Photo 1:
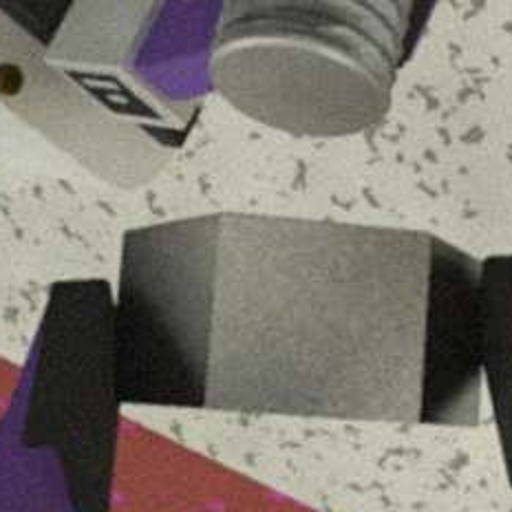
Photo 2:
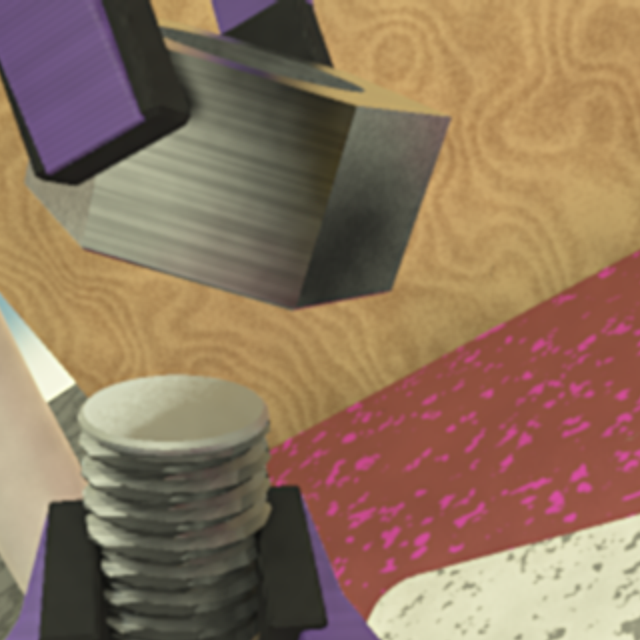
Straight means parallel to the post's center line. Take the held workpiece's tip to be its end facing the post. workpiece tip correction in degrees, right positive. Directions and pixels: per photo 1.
8
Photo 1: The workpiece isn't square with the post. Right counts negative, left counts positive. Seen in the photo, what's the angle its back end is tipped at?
-8°
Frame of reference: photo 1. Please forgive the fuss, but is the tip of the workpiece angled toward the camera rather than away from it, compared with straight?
Yes
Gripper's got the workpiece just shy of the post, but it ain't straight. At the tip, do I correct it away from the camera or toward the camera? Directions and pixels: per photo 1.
Away
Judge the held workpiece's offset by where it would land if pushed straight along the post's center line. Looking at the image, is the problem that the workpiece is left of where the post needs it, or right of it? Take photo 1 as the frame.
It's right of it.
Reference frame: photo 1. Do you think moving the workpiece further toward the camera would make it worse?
No
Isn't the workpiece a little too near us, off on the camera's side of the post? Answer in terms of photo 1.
No
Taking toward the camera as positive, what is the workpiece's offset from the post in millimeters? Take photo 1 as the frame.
-1.2 mm
